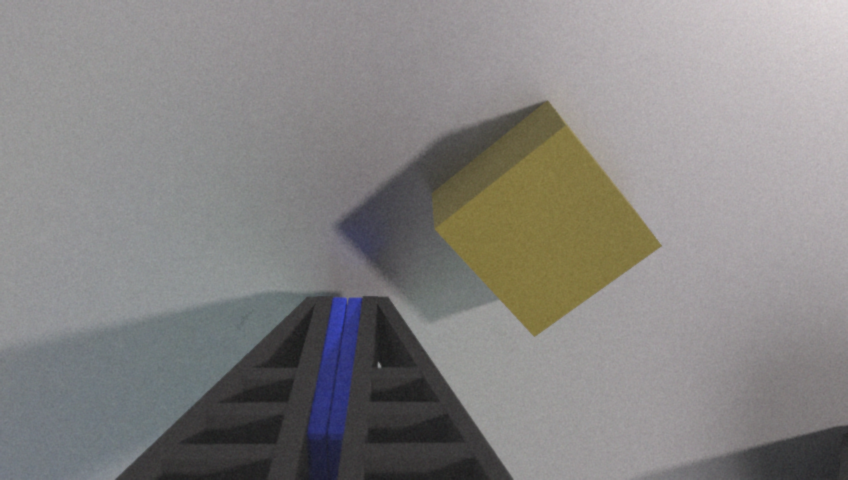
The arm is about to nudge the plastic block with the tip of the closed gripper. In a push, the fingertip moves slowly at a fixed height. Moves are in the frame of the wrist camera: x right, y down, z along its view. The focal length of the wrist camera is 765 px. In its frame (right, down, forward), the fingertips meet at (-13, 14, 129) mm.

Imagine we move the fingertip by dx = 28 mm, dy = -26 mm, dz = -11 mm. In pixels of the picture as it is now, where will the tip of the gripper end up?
(524, 165)

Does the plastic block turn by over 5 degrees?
Yes
